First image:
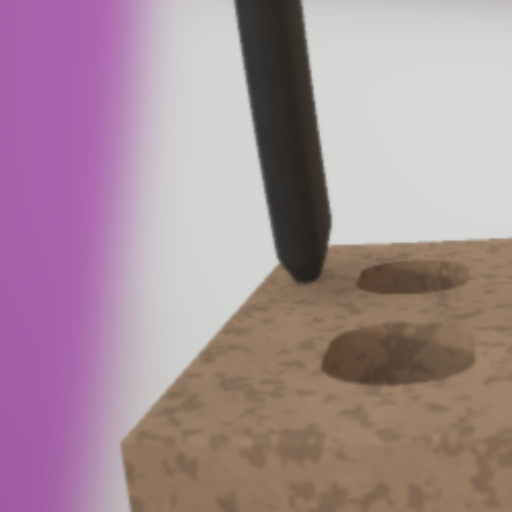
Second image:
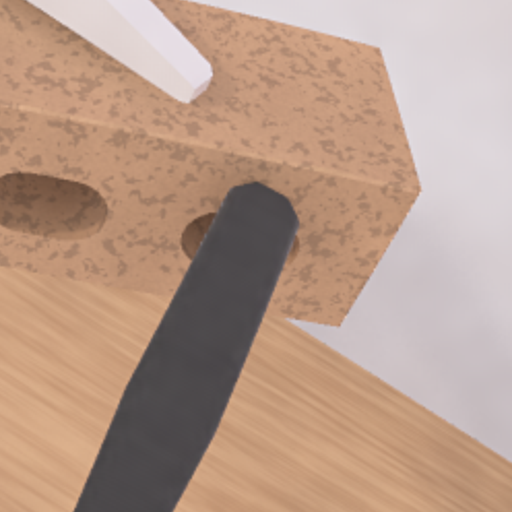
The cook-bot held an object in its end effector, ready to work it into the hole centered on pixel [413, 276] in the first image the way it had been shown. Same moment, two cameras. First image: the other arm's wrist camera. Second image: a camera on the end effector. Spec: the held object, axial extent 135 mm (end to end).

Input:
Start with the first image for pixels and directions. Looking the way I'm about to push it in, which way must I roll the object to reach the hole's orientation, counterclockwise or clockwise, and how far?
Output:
Counterclockwise, 5°.
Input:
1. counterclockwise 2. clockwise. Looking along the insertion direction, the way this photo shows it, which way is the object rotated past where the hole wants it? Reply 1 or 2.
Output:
2
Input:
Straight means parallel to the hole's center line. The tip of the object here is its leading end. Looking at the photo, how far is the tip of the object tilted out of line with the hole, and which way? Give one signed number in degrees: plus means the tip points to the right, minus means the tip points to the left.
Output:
4°
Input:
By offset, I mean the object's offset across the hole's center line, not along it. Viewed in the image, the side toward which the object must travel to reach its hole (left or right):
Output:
Right
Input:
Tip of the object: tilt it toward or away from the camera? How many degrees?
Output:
Toward, 20°
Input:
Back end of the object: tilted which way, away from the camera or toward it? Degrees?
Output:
Toward the camera, 20°
